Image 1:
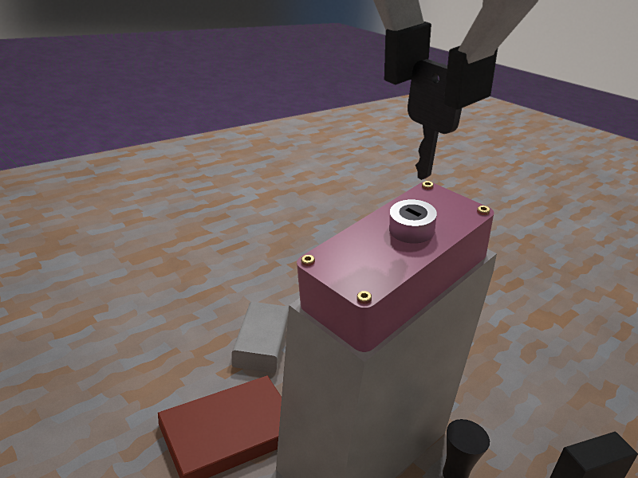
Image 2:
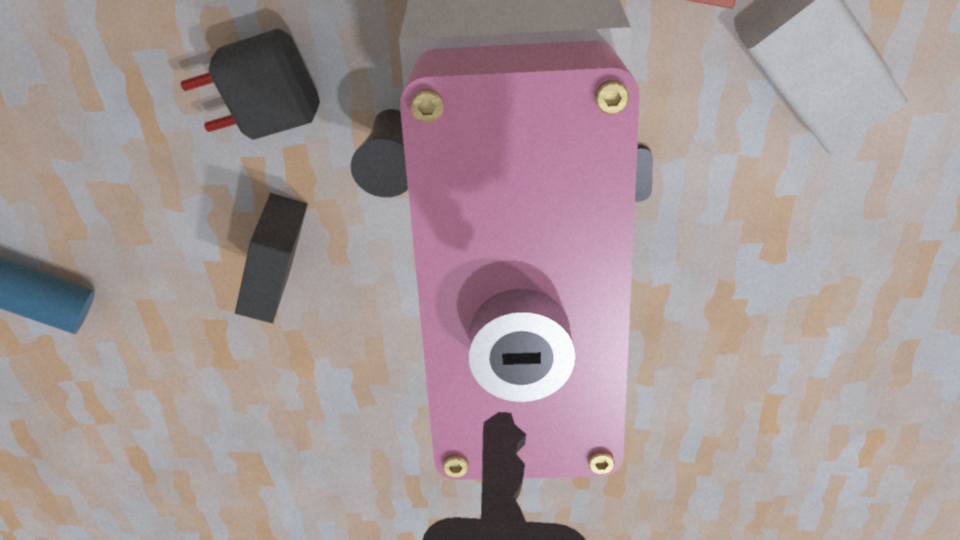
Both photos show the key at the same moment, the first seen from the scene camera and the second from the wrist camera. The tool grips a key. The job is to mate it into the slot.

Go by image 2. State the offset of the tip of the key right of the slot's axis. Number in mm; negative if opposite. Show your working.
Tip at (504, 417), slot at (521, 358)
Gap along the axis ≈ 21.6 mm
Pushed straight in, it lands at (502, 355)
Its miss has a component of 18.5 px left
Scale that way ≈ 4.62 px/mm
Offset = 18.5 / 4.62 = 4.0 mm
Answer: -4.0
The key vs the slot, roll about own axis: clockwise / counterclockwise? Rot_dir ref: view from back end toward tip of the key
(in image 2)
clockwise
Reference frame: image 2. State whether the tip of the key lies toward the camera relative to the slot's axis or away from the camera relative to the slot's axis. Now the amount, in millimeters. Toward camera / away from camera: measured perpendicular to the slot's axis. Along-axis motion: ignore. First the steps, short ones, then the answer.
Image 2: tip at (504, 417), slot at (521, 358)
Image 1: tip at (421, 178), slot at (413, 212)
Let g be the gap along the axis, d the offset away from image 2's camera, and s the offset to the right in image 2
s ≈ -4.0 mm
In image 2 it looks 11.0 mm out along the axis: 0.55 g + 0.84 d + 0.02 s = 11.0
In image 1 it looks 16.0 mm out along the axis: 0.82 g + 0.46 d + 0.33 s = 16.0
Solving: g = 21.7 mm, d = -1.0 mm
Answer: toward, 1.0 mm
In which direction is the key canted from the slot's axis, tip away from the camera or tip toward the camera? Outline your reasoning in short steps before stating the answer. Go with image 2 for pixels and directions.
Tip at (504, 417)
20 mm back along its center line: (505, 500)
If it were straight, that would be at (506, 490)
The difference has a component of 10.3 px away from the camera
At about 4.49 px/mm, that's 10.3 / 4.49 = 2.3 mm
Its back end leans asin(2.3 / 20) = 7° that way, so its tip points toward the camera
Answer: toward
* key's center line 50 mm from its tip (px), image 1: (439, 70)
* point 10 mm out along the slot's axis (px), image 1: (414, 195)
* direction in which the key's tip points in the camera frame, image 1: [-0.05, 0.84, 0.54]
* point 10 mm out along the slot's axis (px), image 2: (523, 385)
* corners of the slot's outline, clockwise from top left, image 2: (502, 353), (540, 352), (541, 363), (502, 364)
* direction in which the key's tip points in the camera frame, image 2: [0.03, -0.55, 0.83]
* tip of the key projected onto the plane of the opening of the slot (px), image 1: (418, 216)
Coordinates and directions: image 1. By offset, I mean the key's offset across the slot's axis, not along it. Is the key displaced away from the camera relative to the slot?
No
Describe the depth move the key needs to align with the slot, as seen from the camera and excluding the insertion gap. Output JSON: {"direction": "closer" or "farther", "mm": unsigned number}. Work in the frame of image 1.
{"direction": "farther", "mm": 3.1}
